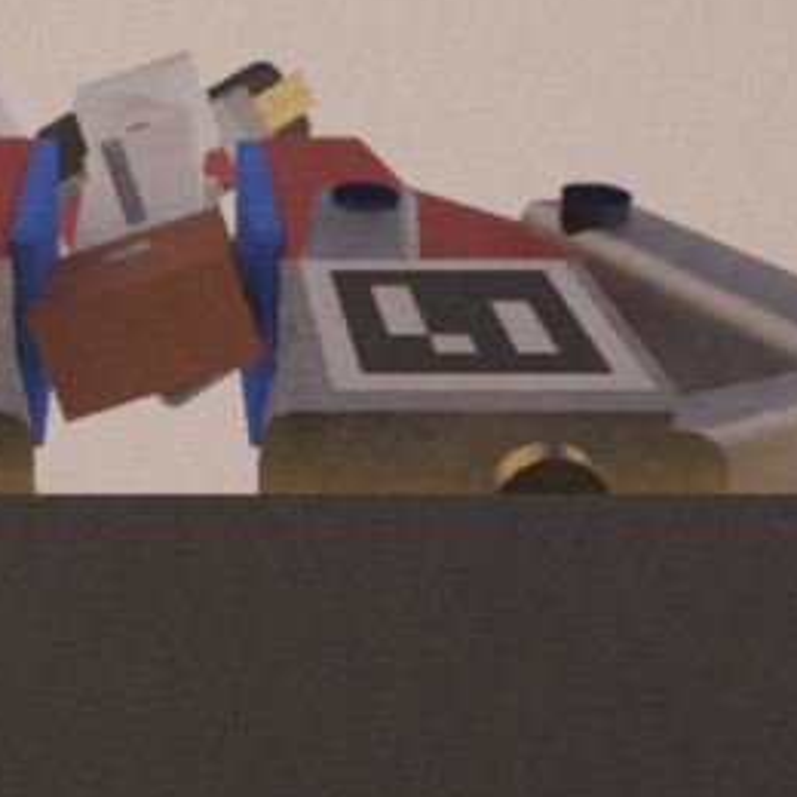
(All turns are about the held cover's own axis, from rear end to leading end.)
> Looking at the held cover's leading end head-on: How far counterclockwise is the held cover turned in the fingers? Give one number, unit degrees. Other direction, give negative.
-18.8

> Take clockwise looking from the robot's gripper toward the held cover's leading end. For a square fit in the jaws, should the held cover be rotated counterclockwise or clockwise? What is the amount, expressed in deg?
18.8 deg clockwise
